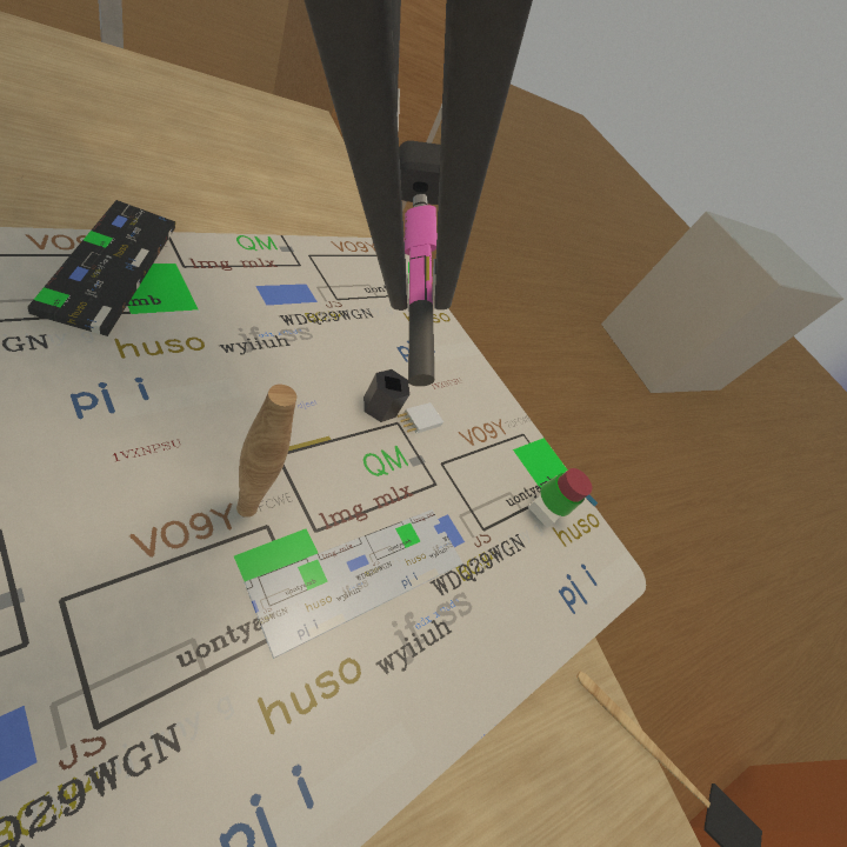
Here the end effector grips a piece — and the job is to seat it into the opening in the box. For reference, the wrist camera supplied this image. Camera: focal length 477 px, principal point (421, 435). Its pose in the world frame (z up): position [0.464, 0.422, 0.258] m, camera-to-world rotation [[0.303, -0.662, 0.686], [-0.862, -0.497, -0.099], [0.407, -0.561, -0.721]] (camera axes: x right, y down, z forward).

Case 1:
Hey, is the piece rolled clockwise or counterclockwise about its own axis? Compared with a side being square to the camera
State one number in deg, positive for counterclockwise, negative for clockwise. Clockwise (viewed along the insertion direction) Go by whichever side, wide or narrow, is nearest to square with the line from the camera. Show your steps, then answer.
Across its tip, its midline runs from (413, 200) to (427, 197)
Square to the camera, that would run from (413, 198) to (427, 198)
So it's rolled about 12° counterclockwise
Answer: 12
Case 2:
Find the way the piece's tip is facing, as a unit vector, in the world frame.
[0.92, 0.38, 0.11]
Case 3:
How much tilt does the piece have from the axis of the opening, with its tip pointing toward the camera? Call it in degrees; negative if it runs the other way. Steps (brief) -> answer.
If it were straight, the piece would be seen about 36° from end-on
It's seen about 33° from end-on
Its tail end leans 36 - 33 = 3° toward the camera, so its tip points away from the camera
Answer: -3
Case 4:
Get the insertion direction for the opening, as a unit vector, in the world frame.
[0.90, 0.41, 0.16]
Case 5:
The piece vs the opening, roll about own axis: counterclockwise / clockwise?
counterclockwise
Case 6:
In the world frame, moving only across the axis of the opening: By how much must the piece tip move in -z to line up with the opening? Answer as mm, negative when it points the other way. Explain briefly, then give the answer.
Move right ≈ 0.3 mm, along [0.31, -0.85, 0.42]
Move away from the camera ≈ -1.6 mm, along [0.31, -0.33, -0.89]
z: 0.3 × 0.42 + -1.6 × -0.89 = 1.6 mm
Answer: -1.6
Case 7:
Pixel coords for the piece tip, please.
(420, 198)
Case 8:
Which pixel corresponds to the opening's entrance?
(420, 187)
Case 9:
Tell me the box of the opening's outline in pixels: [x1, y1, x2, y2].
[412, 181, 428, 192]
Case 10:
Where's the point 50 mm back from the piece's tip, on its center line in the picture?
(420, 281)
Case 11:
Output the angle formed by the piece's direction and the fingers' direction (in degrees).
71°
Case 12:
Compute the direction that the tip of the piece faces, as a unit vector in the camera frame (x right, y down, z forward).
[-0.01, -0.86, 0.51]
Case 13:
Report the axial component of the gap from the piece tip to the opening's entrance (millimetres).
5.1 mm
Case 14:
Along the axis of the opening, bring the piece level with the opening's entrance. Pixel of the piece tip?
(419, 190)
